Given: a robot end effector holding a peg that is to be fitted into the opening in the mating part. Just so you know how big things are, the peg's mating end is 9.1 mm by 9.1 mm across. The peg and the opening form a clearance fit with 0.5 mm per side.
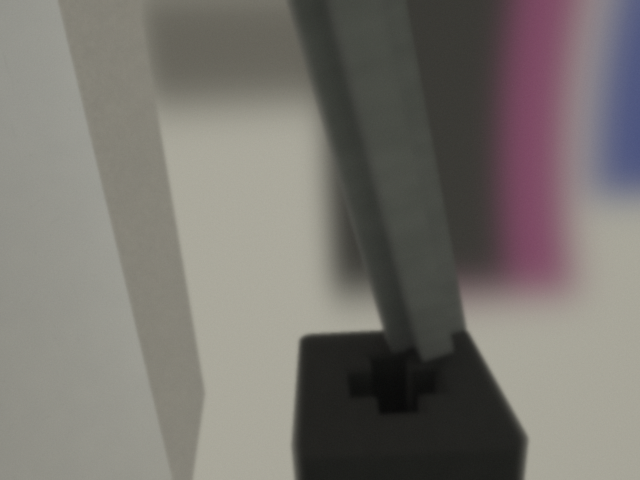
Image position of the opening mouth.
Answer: (394, 380)

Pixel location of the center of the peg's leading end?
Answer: (425, 334)

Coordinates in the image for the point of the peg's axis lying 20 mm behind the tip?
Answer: (389, 188)

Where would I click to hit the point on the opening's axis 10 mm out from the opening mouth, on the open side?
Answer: (393, 297)

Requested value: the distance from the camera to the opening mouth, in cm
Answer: 5.7 cm

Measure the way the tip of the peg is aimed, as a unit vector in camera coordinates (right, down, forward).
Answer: [0.28, 0.84, 0.46]

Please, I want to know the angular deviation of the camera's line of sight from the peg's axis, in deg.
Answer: 48

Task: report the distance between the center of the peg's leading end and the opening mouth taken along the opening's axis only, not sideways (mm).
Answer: 1

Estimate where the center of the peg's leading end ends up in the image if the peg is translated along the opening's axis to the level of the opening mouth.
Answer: (425, 344)

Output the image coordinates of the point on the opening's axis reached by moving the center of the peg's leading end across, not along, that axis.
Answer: (394, 369)

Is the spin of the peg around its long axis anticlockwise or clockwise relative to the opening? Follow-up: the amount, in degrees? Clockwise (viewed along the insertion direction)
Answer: 8° anticlockwise

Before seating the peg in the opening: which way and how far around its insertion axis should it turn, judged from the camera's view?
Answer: clockwise 8°

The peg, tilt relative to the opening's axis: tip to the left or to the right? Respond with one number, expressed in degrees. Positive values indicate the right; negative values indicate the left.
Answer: 11

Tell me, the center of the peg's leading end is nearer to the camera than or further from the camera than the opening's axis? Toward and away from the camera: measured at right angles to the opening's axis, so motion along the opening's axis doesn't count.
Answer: further

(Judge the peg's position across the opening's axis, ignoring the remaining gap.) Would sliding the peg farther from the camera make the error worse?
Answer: Yes

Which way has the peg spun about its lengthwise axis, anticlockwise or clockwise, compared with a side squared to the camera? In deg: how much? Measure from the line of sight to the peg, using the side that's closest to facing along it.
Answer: 11° anticlockwise

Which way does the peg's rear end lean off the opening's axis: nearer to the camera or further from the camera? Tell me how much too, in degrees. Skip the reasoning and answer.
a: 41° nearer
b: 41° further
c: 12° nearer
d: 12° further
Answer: c

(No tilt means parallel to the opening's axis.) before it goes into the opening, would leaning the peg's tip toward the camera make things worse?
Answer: no

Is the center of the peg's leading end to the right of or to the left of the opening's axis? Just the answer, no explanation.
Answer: right

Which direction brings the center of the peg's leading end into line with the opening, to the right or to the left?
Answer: left
